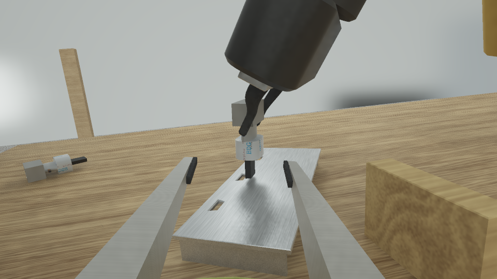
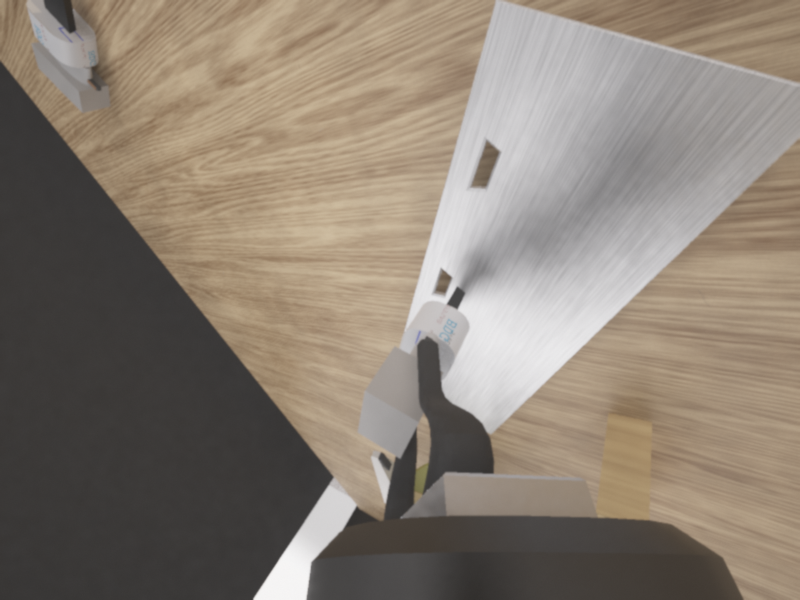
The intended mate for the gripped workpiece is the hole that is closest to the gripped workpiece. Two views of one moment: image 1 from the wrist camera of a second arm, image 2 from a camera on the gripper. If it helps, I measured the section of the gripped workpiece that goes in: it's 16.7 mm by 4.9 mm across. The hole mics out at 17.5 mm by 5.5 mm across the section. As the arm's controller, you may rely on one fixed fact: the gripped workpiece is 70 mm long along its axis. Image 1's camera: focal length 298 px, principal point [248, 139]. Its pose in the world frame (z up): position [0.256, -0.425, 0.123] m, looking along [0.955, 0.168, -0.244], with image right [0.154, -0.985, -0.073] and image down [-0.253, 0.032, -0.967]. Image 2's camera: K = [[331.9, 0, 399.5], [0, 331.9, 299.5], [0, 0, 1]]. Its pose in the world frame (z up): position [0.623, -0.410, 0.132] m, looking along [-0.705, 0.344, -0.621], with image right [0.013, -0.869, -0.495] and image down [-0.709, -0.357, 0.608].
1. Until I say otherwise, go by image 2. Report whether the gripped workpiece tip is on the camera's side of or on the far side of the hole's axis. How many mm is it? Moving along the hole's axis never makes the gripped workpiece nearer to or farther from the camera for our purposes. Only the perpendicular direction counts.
0 mm

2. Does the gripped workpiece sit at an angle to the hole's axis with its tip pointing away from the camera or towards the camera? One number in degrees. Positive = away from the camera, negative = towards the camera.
+1

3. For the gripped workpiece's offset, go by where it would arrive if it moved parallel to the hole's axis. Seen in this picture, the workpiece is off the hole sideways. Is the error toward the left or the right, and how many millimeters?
Toward the right, 10 mm

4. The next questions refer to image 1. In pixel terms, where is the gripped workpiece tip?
[250, 175]

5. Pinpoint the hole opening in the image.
[241, 177]

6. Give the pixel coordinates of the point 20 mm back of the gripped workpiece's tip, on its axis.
[250, 155]

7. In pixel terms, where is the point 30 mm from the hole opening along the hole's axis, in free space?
[239, 146]

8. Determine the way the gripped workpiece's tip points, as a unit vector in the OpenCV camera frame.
[0.03, 0.97, 0.24]

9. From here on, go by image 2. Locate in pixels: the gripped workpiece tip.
[457, 299]

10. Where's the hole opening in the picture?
[442, 285]

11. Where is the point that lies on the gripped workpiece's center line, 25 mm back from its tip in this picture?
[436, 336]

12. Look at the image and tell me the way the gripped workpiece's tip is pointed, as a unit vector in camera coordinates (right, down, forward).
[0.46, -0.62, 0.64]

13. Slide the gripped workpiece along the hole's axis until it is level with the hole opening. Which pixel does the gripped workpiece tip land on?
[459, 296]

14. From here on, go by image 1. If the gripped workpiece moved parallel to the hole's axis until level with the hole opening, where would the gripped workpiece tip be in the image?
[250, 178]
